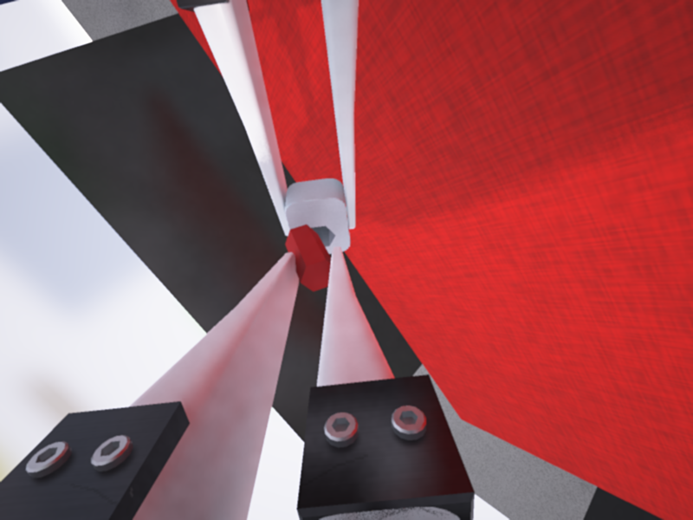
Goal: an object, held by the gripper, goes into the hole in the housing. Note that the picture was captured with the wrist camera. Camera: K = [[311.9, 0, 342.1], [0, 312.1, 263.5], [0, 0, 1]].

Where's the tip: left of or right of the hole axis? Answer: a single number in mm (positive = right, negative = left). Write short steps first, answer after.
Tip at (301, 239), hole at (319, 237)
Gap along the axis ≈ 8.2 mm
Pushed straight in, it lands at (301, 228)
Its miss has a component of 17.7 px left
Scale that way ≈ 1.82 px/mm
Offset = 17.7 / 1.82 = 9.7 mm
So: -9.7

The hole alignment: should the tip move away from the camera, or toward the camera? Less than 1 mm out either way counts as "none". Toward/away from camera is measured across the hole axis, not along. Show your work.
Tip at (301, 239), hole at (319, 237)
Gap along the axis ≈ 8.2 mm
Pushed straight in, it lands at (301, 228)
Its miss has a component of 8.5 px toward the camera
Scale that way ≈ 1.34 px/mm
Offset = 8.5 / 1.34 = 6.3 mm
So: away

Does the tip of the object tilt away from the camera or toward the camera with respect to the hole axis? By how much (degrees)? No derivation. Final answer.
12 degrees away

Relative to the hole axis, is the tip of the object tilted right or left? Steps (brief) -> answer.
Tip at (301, 239)
30 mm back along its center line: (317, 272)
If it were straight, that would be at (300, 283)
The difference has a component of 17.5 px right
At about 2.19 px/mm, that's 17.5 / 2.19 = 8.0 mm
Its tail end leans asin(8.0 / 30) = 15° that way, so its tip points left
So: left
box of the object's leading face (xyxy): [285, 224, 317, 252]
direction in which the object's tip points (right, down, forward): [-0.34, -0.57, 0.75]
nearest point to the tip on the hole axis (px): (319, 247)
